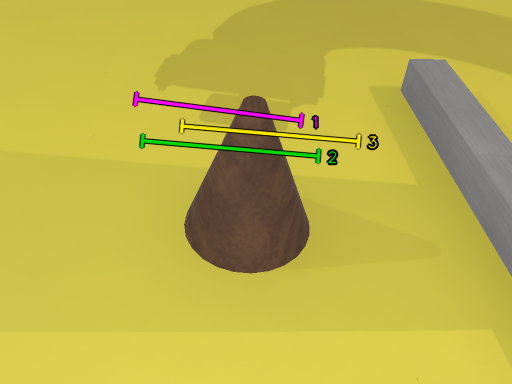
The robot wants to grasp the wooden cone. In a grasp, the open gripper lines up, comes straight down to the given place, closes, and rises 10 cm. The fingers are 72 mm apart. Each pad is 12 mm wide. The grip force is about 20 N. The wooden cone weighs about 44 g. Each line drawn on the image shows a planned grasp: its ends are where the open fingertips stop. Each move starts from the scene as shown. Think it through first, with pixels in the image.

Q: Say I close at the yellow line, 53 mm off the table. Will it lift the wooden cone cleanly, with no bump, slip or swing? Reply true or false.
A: Open fingertips: [182, 126] and [358, 141]
Way in: clear.
The fingers overlap it by 15 mm from their tips.
Width at the pads: 19 mm
Once gripped, the pads press on it about 20° from head-on.
Weight: about 44 g
Center of mass: [249, 193], 1 mm horizontally from the middle of where it's gripped
The pads can hold that.
Answer: true

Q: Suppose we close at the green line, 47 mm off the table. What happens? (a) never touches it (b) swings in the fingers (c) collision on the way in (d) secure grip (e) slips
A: Open fingertips: [142, 140] and [318, 156]
Way in: clear.
The fingers overlap it by 20 mm from their tips.
Width at the pads: 24 mm
Once gripped, the pads press on it about 20° from head-on.
Weight: about 44 g
Center of mass: [249, 193], 4 mm horizontally from the middle of where it's gripped
The pads can hold that.
Answer: d
